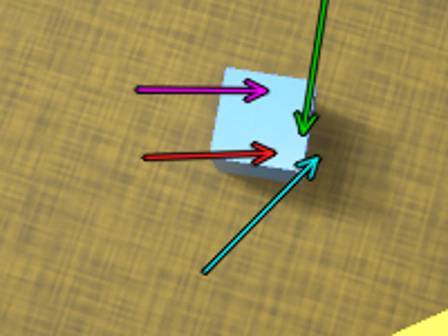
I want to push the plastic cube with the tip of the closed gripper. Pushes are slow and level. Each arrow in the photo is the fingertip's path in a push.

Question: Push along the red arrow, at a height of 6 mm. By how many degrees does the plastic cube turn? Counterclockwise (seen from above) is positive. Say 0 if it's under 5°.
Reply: 42
